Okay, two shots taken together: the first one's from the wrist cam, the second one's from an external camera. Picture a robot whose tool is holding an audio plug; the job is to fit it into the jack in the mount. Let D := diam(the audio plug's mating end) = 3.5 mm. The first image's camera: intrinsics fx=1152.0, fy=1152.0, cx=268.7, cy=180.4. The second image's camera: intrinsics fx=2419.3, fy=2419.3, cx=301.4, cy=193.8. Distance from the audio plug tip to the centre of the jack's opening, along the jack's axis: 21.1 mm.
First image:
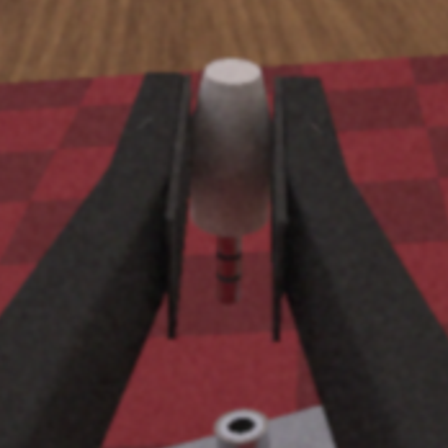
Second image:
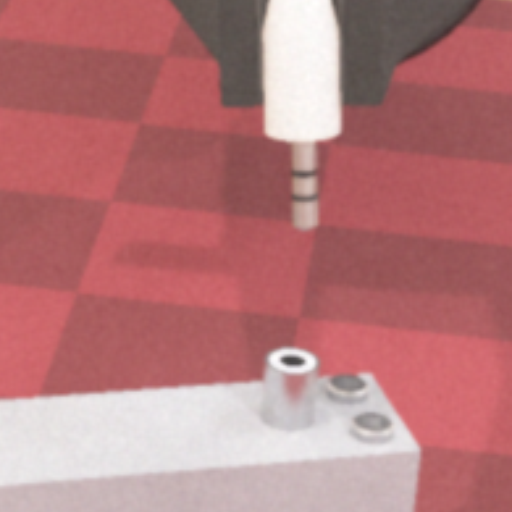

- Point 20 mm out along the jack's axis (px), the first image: [228, 306]
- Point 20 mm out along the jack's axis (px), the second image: [304, 234]
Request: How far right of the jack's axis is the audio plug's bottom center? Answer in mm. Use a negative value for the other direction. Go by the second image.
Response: 0
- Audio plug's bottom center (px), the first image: [228, 300]
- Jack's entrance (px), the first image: [241, 425]
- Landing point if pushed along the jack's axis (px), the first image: [241, 425]
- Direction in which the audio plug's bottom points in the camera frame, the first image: [-0.04, 0.85, 0.52]
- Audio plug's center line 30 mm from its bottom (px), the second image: [300, 16]
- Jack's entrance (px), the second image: [292, 361]
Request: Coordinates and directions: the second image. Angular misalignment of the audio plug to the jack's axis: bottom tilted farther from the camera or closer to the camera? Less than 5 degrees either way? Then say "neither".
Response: Closer
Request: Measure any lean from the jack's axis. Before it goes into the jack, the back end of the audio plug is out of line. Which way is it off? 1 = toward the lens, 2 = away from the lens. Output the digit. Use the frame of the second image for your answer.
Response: 2
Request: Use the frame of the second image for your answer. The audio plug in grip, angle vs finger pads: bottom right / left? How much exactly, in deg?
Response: 0 degrees
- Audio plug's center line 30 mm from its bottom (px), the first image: [232, 106]
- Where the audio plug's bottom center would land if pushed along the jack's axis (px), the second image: [292, 361]
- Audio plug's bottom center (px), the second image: [305, 227]
